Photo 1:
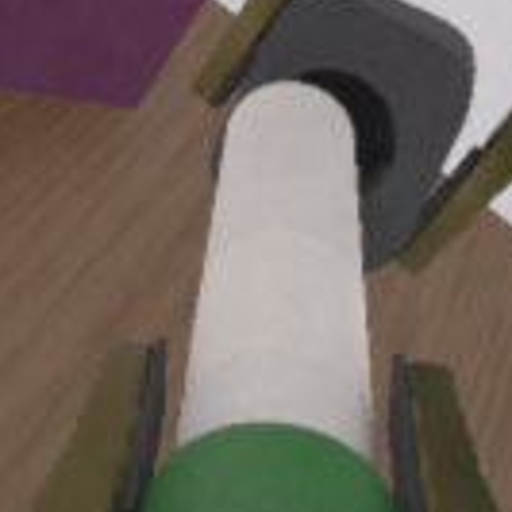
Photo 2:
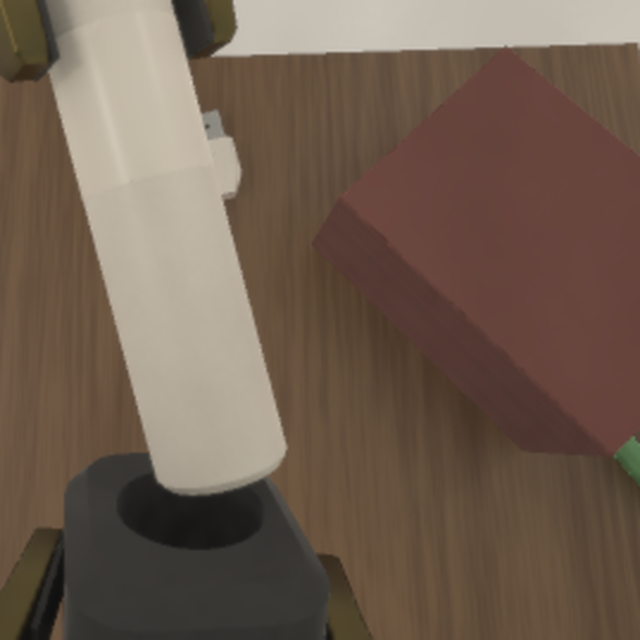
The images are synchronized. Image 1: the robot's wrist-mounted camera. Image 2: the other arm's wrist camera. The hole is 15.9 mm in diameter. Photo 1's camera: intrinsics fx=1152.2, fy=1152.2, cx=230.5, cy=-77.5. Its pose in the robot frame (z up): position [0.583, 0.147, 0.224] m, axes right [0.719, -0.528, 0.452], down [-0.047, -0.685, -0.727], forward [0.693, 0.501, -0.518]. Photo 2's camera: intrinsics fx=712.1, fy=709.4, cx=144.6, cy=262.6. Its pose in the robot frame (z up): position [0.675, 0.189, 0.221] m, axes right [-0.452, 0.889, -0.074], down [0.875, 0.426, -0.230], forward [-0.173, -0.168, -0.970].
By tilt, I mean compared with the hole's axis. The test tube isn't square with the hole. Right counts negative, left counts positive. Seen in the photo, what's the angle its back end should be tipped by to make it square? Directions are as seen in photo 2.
-18°
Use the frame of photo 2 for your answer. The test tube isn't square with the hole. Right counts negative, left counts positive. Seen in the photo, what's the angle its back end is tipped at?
18°
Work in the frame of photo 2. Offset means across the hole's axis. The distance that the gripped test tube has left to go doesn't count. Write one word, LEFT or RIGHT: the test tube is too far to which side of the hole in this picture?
RIGHT
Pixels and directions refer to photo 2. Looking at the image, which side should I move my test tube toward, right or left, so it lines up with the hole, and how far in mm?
Left, 3 mm
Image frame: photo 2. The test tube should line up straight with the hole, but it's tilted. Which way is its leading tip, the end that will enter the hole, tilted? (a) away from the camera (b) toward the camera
b
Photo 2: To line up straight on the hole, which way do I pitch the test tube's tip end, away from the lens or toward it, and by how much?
Away from the lens, 9°
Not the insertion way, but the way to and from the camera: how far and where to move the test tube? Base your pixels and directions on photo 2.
2 mm closer to the camera
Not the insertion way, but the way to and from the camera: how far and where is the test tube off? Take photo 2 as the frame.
2 mm too far from the camera
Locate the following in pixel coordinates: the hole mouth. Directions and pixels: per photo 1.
(328, 136)
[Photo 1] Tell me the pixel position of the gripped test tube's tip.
(289, 136)
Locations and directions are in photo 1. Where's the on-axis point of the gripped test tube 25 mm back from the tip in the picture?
(283, 258)
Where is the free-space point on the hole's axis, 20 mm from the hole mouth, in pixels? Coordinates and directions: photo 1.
(299, 167)
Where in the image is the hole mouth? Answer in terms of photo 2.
(190, 505)
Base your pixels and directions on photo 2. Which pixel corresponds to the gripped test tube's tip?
(223, 469)
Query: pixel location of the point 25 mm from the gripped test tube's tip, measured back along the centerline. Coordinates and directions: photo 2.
(164, 246)
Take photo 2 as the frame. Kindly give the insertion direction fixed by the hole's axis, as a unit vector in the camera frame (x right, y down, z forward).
[-0.03, 0.98, 0.21]
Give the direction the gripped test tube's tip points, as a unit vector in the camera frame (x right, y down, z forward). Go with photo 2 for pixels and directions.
[0.25, 0.97, 0.02]
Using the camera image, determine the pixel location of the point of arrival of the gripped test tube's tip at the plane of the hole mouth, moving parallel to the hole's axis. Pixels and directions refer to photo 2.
(221, 497)
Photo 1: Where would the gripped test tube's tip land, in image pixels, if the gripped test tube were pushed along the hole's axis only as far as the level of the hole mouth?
(294, 132)
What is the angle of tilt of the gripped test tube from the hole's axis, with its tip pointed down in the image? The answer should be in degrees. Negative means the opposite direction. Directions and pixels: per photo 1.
-18
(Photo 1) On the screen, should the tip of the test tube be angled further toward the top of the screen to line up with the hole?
No
